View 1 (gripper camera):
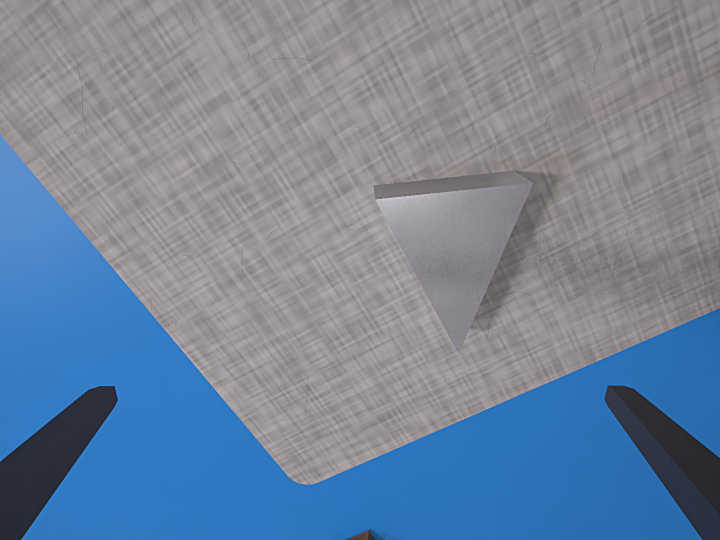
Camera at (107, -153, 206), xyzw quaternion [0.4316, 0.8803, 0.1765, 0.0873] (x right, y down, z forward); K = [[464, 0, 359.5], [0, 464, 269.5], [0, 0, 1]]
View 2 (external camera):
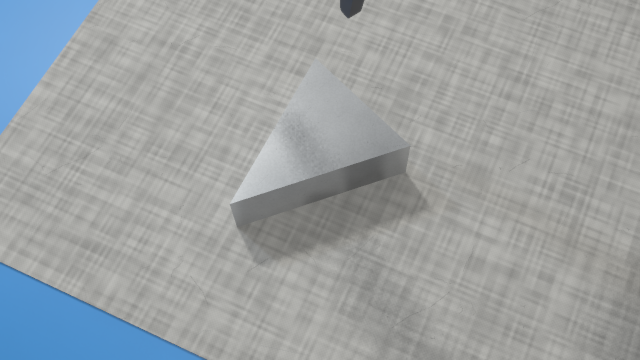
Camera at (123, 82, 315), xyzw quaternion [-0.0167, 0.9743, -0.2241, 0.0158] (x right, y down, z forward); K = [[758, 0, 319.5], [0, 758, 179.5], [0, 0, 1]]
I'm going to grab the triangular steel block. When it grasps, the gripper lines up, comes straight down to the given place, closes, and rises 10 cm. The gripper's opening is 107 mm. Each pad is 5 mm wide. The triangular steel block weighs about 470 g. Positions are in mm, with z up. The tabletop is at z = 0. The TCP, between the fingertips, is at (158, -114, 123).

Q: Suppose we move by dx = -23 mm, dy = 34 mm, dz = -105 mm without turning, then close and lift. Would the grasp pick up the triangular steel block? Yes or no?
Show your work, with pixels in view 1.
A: Open fingertips: (331, 244) and (581, 244)
Their height above the table: 18 mm
Way in: clear.
The fingers overlap it by 8 mm from their tips.
Width at the pads: 43 mm
Once gripped, the pads press on it about 20° from head-on.
Weight: about 470 g
Center of mass: (449, 240), 0 mm horizontally from the middle of where it's gripped
The pads can hold that.
Answer: Yes

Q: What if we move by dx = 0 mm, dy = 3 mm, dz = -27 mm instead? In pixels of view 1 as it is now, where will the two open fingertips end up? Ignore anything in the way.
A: (173, 334) and (563, 333)

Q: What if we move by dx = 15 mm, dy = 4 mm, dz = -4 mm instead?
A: (113, 432) and (561, 431)

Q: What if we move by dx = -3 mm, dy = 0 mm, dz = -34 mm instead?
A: (179, 311) and (555, 310)
